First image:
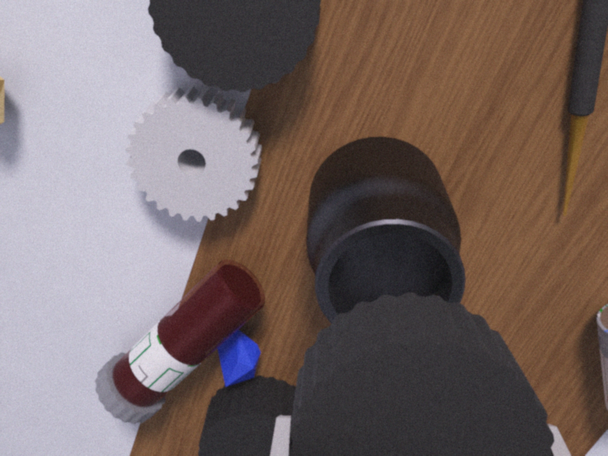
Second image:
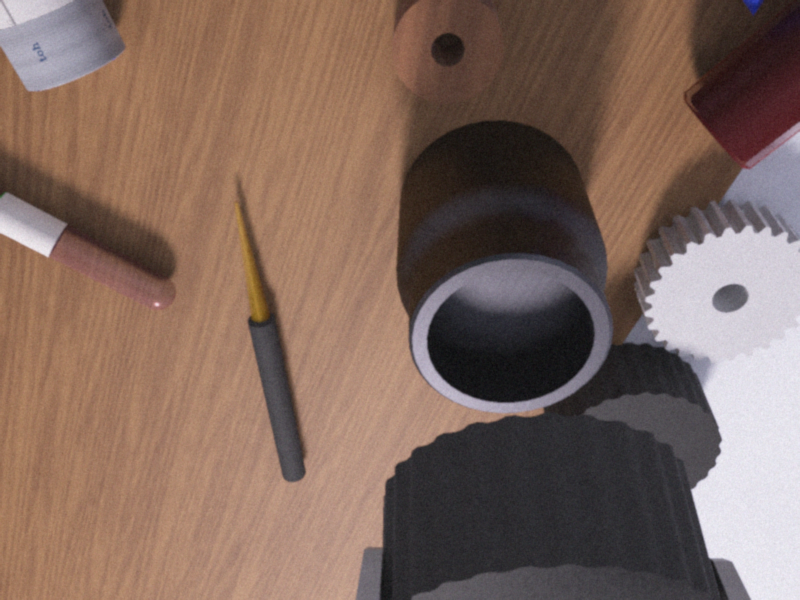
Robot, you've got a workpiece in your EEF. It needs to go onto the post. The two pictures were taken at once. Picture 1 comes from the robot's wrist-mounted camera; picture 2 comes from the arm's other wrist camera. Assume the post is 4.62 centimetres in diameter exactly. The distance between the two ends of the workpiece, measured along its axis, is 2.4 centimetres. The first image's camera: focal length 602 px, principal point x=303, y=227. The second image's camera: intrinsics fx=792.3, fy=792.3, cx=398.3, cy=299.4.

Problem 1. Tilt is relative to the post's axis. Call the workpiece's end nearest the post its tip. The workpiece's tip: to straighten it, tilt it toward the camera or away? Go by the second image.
Away, by 12°.
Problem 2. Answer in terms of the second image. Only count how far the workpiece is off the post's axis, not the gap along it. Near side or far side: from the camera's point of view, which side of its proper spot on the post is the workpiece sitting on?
Near side
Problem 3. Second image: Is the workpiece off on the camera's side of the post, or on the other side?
the camera's side
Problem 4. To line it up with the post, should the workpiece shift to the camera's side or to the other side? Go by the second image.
the other side
